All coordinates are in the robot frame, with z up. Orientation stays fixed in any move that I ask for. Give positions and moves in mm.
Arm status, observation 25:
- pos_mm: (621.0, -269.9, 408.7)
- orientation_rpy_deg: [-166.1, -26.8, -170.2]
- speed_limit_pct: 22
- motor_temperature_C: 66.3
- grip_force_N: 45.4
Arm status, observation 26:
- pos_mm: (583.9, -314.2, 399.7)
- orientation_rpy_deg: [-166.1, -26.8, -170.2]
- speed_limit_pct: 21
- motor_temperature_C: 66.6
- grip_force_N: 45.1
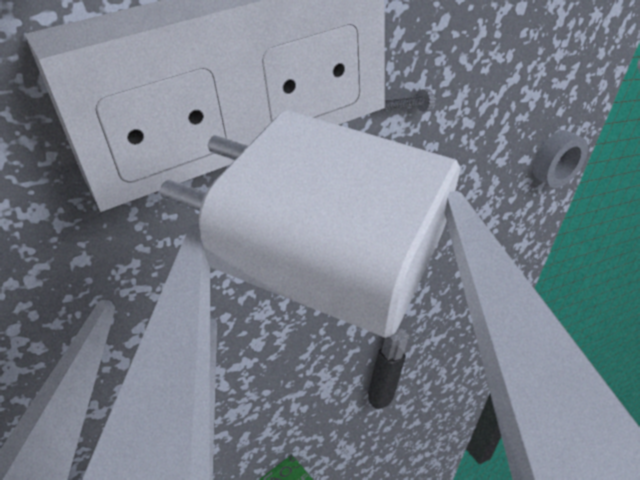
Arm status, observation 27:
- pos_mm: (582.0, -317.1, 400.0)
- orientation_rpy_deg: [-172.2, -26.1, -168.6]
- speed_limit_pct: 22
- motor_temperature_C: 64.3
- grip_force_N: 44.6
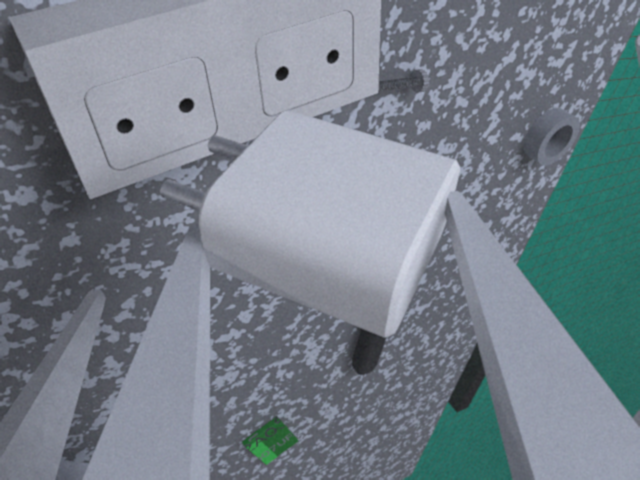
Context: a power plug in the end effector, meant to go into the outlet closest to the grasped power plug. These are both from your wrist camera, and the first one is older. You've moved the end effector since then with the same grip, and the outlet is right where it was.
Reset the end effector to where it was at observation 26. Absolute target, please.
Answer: (583.9, -314.2, 399.7)
